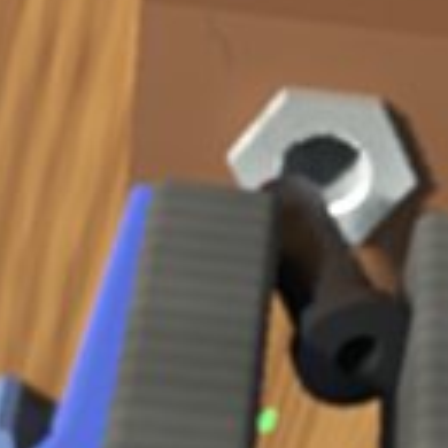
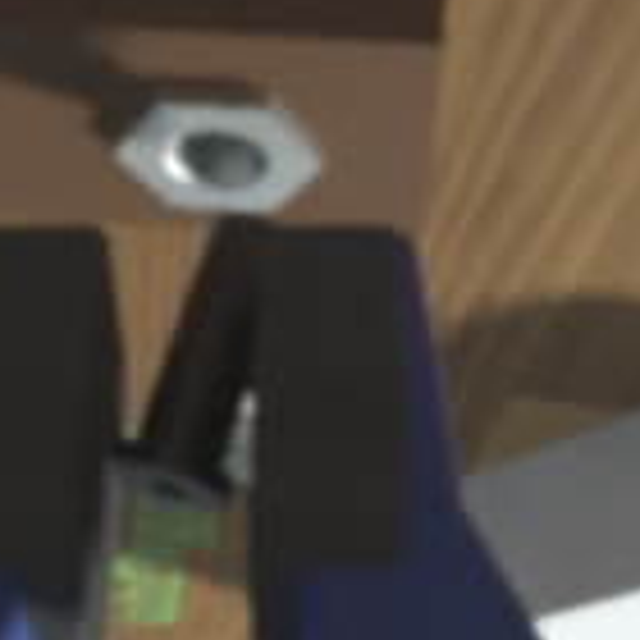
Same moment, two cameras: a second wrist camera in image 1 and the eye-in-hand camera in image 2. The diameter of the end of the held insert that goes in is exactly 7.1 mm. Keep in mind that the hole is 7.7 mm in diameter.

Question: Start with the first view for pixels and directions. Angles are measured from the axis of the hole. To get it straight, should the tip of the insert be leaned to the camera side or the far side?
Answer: Lean it 2.2° to the camera side.
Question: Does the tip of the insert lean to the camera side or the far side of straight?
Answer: It leans to the far side, by 2.2°.
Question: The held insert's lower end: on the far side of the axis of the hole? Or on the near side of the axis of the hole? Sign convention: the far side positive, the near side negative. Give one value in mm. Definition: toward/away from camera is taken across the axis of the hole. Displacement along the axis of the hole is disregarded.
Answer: -0.5
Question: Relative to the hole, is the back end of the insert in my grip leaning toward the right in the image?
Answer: Yes
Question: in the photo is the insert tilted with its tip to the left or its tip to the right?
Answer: left
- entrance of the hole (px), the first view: (323, 173)
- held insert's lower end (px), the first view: (284, 211)
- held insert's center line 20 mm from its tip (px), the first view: (351, 342)
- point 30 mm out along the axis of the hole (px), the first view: (338, 390)
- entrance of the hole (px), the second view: (218, 160)
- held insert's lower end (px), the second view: (255, 233)
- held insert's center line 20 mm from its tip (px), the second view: (173, 468)
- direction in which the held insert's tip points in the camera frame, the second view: [0.29, -0.88, 0.39]
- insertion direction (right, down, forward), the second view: [0.06, -0.88, 0.48]
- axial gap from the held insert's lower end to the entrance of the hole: 6.6 mm
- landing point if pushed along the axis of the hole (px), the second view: (262, 162)
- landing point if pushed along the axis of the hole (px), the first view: (283, 170)
